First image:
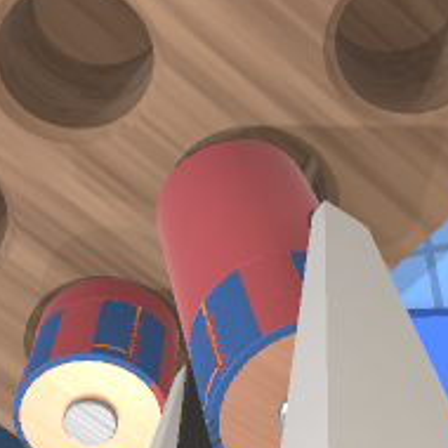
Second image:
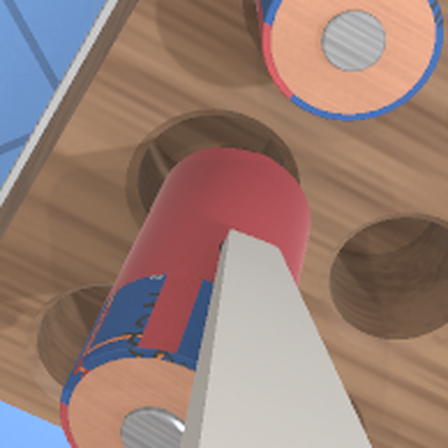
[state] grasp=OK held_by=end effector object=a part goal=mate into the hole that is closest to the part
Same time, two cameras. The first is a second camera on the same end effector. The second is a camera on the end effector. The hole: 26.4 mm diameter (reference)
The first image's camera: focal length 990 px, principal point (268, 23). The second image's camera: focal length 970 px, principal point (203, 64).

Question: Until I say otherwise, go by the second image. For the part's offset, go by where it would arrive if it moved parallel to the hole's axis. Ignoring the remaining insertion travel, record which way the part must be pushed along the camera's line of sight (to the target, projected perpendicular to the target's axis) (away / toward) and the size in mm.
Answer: Toward, 1.8 mm
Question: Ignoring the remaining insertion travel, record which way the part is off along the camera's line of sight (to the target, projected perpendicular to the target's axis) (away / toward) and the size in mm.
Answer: Away, 1.8 mm
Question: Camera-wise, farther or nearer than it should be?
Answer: Farther
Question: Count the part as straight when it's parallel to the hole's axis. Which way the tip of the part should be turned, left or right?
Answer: It should be turned to the left.
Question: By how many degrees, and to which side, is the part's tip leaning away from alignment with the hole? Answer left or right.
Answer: 12 degrees, right
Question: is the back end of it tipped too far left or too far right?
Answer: left
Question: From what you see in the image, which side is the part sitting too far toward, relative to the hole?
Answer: The right
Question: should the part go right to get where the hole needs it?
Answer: no
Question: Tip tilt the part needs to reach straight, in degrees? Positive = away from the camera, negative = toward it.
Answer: +3°
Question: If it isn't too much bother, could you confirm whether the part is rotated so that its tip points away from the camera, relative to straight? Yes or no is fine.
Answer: No
